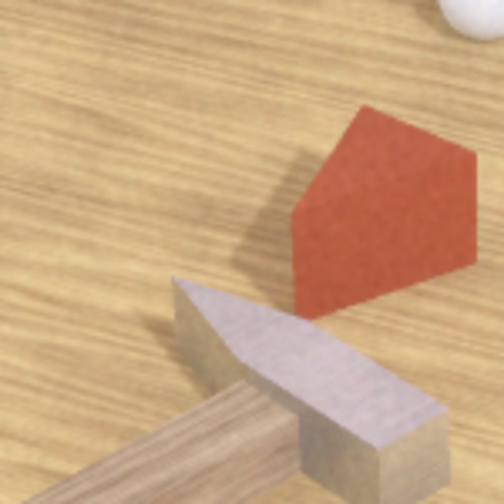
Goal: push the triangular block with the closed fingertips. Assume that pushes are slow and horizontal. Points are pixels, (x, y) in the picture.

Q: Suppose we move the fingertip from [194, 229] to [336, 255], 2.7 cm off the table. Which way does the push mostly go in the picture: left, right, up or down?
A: right

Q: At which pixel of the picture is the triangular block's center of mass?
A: [378, 211]

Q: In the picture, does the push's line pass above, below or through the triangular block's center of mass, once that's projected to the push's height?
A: Below it

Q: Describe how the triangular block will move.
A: It slides, and turns counterclockwise by about 35° (seen from above).
